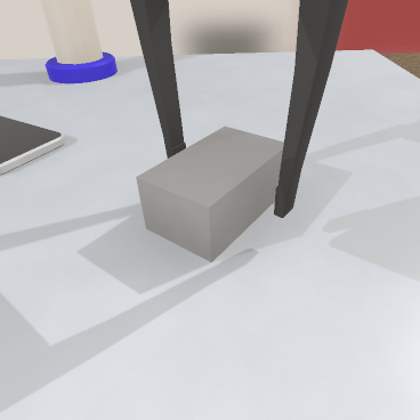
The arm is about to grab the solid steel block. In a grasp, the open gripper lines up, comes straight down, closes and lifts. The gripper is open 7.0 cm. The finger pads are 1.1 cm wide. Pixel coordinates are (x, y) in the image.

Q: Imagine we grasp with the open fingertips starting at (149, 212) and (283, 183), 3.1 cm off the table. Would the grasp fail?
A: Yes
